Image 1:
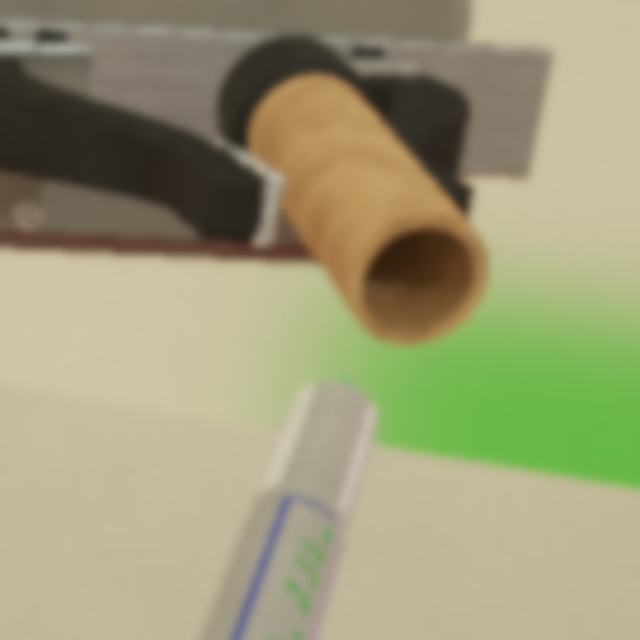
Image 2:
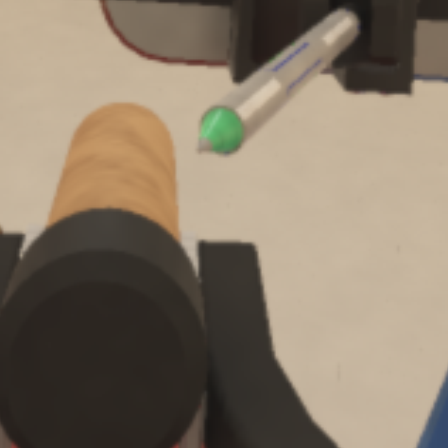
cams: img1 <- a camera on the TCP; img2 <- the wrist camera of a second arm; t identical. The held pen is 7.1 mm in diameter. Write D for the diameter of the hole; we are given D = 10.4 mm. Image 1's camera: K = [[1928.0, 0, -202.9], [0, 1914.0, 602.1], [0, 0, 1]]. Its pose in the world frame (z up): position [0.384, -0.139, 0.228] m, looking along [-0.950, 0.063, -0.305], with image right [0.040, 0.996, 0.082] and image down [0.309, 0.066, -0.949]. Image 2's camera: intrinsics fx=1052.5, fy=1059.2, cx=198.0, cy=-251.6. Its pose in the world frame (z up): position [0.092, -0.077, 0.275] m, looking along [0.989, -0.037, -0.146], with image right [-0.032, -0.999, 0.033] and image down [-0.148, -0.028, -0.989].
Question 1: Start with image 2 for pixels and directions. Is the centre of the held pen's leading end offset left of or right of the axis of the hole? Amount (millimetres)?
Right, 9.8 mm
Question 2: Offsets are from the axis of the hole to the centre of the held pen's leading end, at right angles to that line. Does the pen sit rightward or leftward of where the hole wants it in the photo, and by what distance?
Rightward, 9.8 mm
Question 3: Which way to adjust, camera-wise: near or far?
Near.
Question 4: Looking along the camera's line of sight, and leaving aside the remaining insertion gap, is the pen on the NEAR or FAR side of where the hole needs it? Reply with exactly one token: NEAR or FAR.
FAR
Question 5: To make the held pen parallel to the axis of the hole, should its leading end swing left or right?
Right
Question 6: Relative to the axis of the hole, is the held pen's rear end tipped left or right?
Right
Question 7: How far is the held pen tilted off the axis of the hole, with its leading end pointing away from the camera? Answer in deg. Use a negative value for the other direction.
1
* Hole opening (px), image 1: [418, 280]
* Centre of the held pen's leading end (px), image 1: [346, 379]
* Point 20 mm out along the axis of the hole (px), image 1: [489, 375]
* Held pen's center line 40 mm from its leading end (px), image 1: [277, 581]
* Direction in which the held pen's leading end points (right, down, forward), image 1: [0.35, -0.44, 0.83]
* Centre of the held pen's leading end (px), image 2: [198, 150]
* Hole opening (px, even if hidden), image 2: [121, 156]
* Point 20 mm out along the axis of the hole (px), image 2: [126, 115]
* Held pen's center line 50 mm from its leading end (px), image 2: [292, 70]
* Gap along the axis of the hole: 15.6 mm
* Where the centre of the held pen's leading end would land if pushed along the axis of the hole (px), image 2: [203, 186]
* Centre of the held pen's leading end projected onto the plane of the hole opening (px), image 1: [302, 306]
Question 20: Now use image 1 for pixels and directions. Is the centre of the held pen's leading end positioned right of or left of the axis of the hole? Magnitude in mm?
Left, 10.3 mm
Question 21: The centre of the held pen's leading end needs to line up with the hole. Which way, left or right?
Right
